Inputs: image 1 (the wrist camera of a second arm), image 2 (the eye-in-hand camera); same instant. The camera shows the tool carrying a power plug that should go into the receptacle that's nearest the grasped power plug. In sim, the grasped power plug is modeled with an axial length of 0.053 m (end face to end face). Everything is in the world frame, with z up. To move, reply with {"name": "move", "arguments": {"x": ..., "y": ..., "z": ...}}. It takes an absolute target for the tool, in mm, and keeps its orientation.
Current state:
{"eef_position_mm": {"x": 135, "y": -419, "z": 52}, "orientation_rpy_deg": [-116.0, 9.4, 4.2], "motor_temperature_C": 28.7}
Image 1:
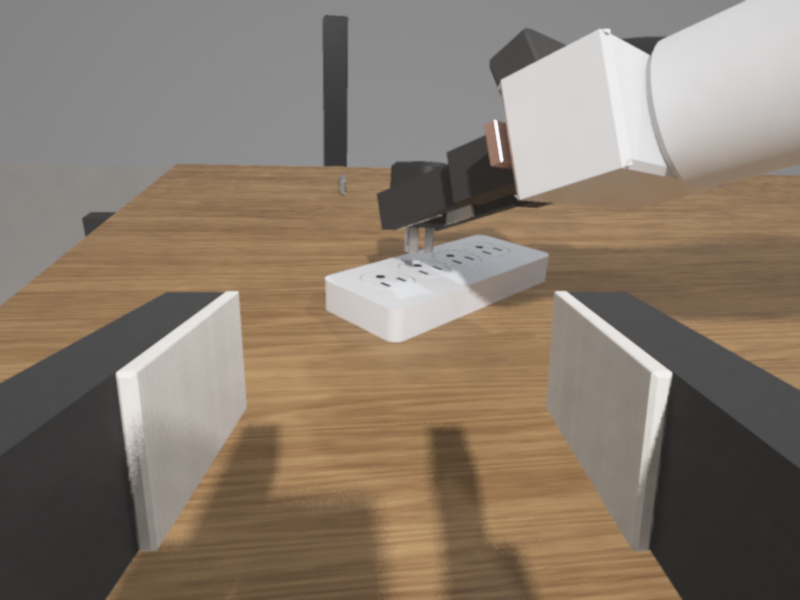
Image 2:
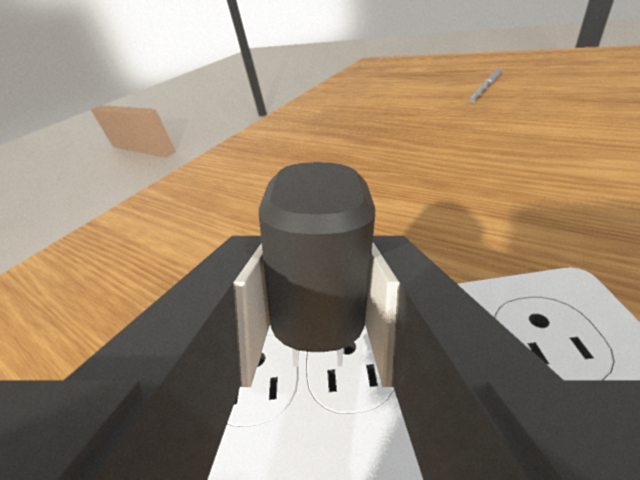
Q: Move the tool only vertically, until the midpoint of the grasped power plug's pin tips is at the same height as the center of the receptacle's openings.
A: {"name": "move", "arguments": {"x": 135, "y": -419, "z": 40}}
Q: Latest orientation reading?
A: [-116.0, 9.4, 4.2]
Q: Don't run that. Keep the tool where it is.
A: {"name": "move", "arguments": {"x": 135, "y": -419, "z": 52}}
